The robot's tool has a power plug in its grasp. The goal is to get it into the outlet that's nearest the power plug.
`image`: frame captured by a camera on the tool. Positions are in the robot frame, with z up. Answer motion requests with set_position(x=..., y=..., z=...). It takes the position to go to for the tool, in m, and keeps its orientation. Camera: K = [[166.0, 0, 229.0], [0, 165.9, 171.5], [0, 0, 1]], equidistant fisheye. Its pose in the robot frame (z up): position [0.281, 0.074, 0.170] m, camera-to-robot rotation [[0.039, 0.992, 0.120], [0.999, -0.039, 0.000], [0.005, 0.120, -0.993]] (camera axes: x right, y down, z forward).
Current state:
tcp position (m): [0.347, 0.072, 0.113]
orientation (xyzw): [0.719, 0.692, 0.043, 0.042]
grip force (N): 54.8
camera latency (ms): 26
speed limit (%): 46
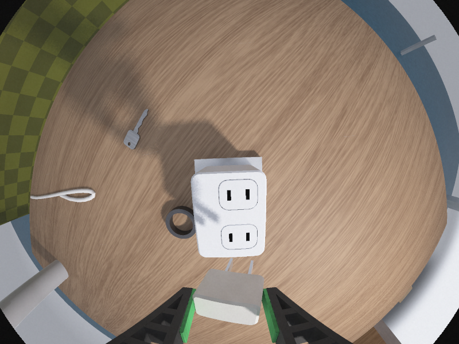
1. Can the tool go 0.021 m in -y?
set_position(x=0.347, y=0.051, z=0.113)

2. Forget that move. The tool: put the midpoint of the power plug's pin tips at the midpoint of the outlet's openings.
set_position(x=0.342, y=0.072, z=0.088)
